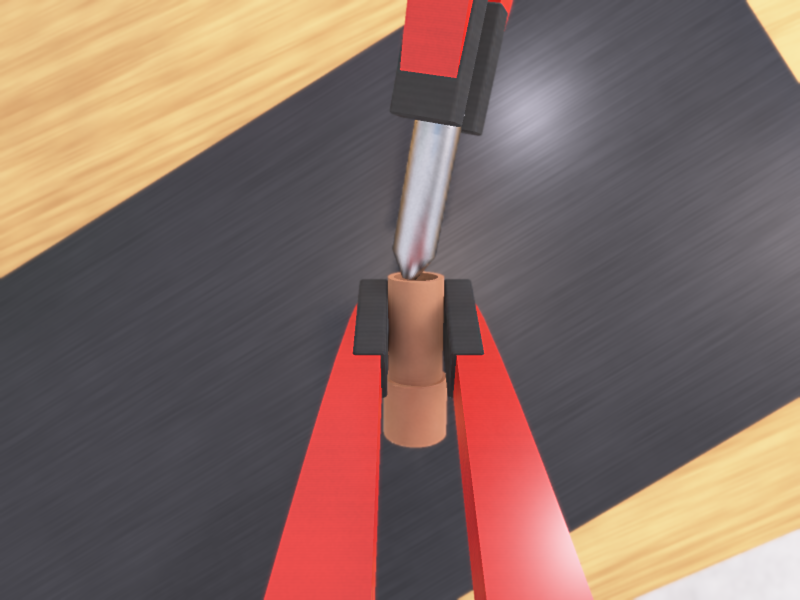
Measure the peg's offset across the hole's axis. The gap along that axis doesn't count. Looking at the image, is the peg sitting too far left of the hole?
Yes

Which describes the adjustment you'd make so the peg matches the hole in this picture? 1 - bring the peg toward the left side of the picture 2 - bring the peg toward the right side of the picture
2

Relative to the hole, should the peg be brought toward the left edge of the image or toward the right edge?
It should be brought toward the right edge.

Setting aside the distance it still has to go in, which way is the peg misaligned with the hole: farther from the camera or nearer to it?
Nearer

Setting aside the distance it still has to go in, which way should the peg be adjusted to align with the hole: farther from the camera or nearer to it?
Farther

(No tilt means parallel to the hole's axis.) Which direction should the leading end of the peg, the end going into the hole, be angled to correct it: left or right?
right

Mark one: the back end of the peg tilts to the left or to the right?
right
